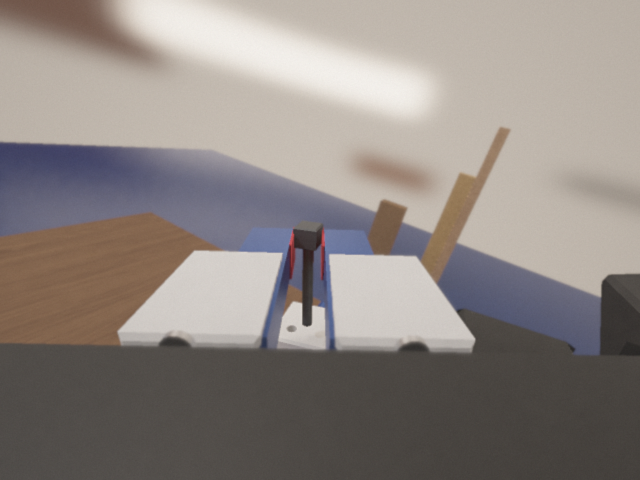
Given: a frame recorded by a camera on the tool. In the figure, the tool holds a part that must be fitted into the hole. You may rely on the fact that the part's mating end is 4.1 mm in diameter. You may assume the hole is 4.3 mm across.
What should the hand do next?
Move the part 0.0061 m to the left and 0.0049 m further from the camera. Then slide it straight in.
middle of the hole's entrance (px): x=291, y=328
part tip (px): x=307, y=323
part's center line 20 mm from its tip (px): x=307, y=278
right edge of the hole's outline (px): x=297, y=328
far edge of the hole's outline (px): x=292, y=325
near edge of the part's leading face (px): x=307, y=326
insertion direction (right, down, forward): [-0.03, 0.93, 0.38]
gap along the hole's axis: 0.0063 m
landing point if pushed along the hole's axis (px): x=306, y=336
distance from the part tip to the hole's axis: 0.0078 m
